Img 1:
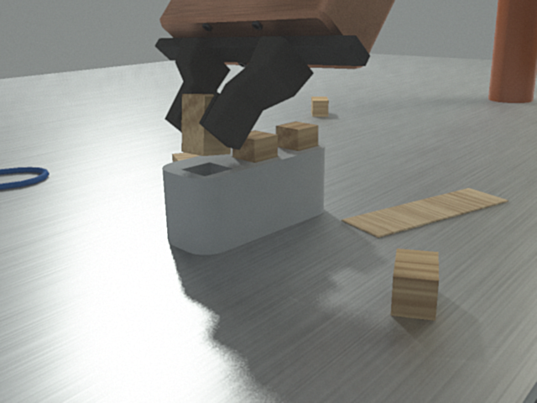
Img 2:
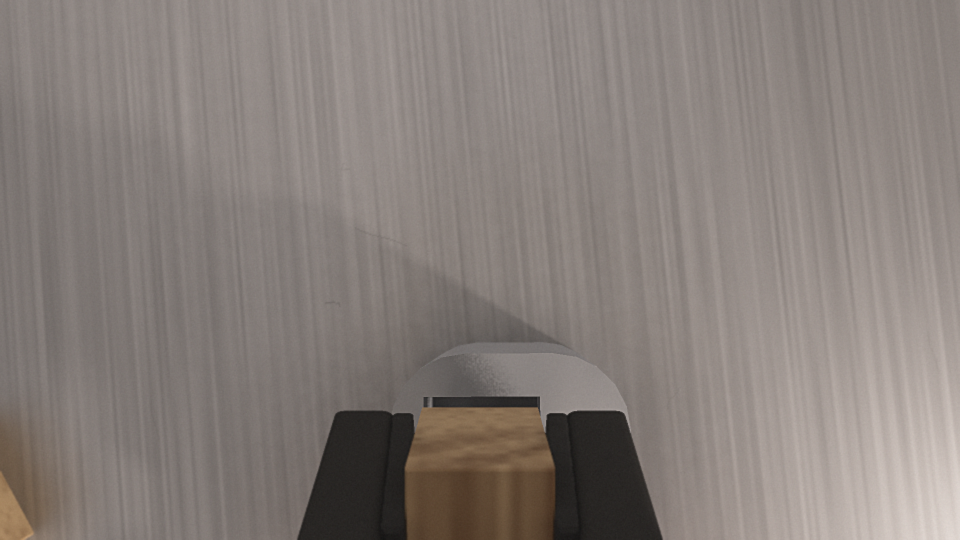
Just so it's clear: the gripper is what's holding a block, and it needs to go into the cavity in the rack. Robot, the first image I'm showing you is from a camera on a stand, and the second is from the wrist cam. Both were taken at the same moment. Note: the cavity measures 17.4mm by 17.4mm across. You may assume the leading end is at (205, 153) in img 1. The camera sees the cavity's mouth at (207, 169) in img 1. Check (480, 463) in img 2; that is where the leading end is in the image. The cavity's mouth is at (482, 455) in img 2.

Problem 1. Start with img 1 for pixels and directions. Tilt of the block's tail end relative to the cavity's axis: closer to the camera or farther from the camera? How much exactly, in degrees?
farther, 6°
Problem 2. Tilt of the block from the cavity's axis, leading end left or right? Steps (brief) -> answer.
Leading end at (205, 153)
20 mm back along its center line: (207, 108)
If it were straight, that would be at (203, 109)
The difference has a component of 3.3 px right
At about 2.24 px/mm, that's 3.3 / 2.24 = 1.5 mm
Its tail end leans asin(1.5 / 20) = 4° that way, so its leading end points left
Final answer: left
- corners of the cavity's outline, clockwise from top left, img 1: (180, 169), (209, 162), (233, 168), (204, 176)
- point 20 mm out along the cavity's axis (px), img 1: (205, 126)
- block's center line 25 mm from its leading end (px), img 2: (480, 537)
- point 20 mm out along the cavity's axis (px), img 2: (475, 485)
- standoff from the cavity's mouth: 7.6 mm
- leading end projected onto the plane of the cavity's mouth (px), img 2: (482, 453)
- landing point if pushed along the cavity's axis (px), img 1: (206, 169)
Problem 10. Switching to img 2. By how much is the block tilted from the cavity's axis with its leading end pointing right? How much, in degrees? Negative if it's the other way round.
-2
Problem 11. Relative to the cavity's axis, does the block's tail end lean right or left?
right
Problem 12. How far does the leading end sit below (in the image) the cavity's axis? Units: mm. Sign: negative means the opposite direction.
-0.3
